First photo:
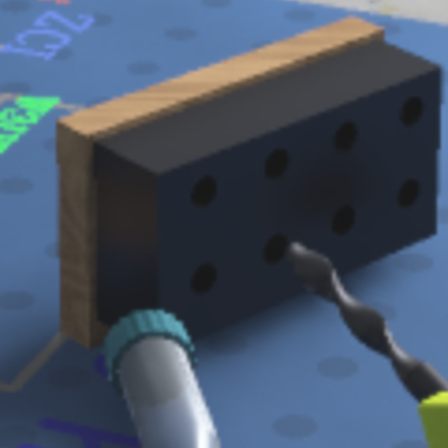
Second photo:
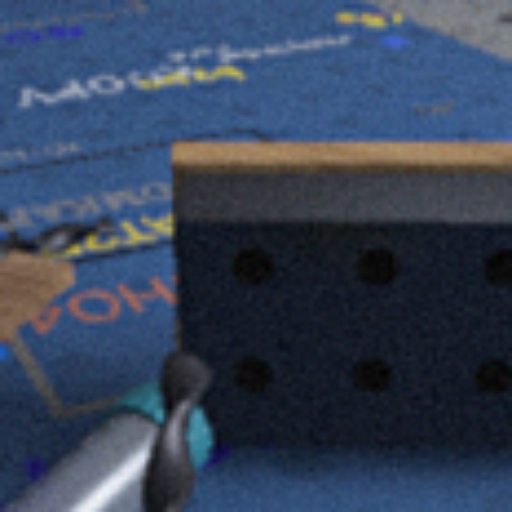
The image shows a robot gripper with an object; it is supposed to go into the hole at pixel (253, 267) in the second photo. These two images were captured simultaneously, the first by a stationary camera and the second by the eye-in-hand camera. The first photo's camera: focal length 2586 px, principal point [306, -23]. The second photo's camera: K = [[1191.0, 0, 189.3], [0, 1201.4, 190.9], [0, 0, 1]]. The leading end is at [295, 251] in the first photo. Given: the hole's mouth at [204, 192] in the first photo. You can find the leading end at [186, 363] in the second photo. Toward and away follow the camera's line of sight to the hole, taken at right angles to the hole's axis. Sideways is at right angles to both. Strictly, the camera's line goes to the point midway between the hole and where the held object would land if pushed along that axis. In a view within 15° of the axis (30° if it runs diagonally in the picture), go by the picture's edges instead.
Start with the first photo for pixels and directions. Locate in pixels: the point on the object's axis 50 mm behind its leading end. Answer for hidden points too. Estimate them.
[433, 392]

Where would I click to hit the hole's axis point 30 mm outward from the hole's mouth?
[288, 236]

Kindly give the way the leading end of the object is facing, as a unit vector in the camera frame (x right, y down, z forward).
[-0.59, -0.54, 0.59]

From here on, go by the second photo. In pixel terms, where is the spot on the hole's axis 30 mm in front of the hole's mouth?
[254, 348]

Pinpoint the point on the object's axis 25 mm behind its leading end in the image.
[166, 497]

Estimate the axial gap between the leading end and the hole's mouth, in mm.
43.6 mm

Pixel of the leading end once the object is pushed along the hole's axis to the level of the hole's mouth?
[197, 242]

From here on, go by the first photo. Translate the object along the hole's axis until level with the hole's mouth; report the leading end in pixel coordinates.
[170, 186]

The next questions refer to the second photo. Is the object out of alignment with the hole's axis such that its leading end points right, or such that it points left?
right

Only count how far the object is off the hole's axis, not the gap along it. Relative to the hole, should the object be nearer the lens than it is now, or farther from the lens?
Farther

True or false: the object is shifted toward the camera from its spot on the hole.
True

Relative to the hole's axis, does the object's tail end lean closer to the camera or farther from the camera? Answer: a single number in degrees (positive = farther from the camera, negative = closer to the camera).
16

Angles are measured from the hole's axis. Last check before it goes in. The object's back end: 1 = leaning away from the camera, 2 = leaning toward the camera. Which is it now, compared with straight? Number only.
1

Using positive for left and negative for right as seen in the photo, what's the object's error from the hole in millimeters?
+10.7 mm

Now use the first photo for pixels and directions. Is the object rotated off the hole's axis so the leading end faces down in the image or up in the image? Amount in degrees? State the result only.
up, 15°

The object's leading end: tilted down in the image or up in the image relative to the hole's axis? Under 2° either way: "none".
up
